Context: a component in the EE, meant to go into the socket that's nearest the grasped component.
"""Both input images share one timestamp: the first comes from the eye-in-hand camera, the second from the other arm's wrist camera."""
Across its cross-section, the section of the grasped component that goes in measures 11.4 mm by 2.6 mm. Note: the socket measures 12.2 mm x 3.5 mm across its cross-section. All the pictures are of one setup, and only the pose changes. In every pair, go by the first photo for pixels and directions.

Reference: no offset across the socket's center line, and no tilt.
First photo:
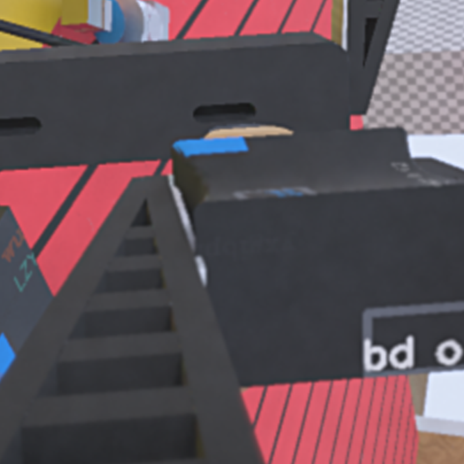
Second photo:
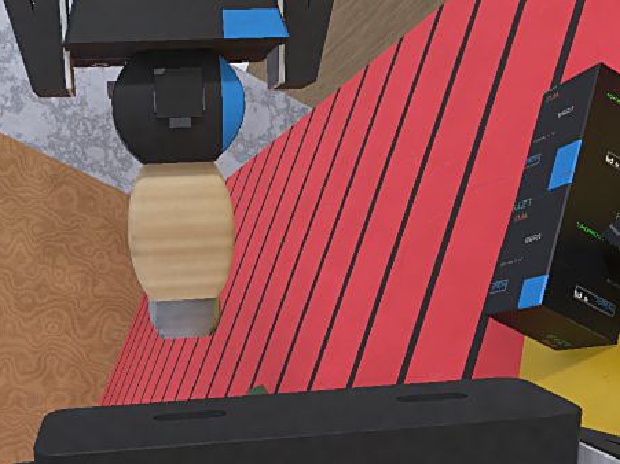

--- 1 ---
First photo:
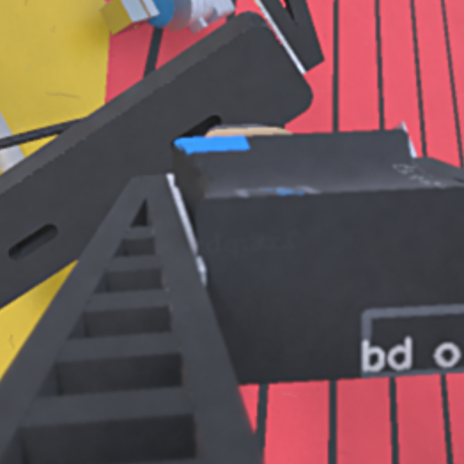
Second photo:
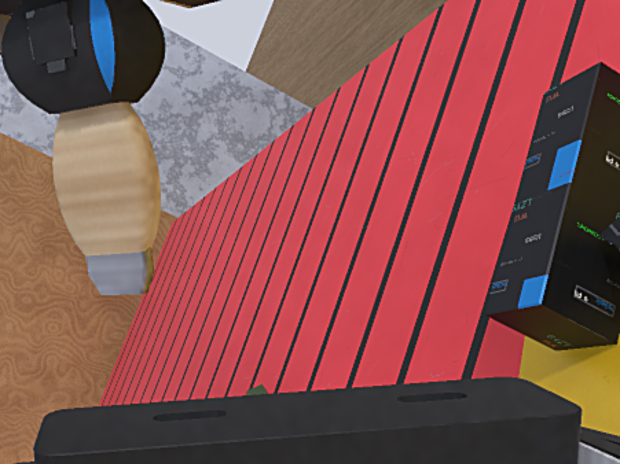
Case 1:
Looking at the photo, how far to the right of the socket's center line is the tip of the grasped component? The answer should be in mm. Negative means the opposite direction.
+7.6
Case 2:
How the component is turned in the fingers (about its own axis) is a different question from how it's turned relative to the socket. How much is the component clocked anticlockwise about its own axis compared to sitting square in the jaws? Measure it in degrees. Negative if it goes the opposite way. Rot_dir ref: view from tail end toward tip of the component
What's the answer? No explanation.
-1
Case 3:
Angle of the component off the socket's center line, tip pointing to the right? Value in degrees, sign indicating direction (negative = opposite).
-5
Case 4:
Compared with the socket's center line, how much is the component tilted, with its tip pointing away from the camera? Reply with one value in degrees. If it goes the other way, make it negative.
+3
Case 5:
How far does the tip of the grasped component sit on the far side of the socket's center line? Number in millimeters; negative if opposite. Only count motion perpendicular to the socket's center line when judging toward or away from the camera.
-6.5
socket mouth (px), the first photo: (196, 135)
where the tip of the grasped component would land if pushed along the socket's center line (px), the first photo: (225, 96)
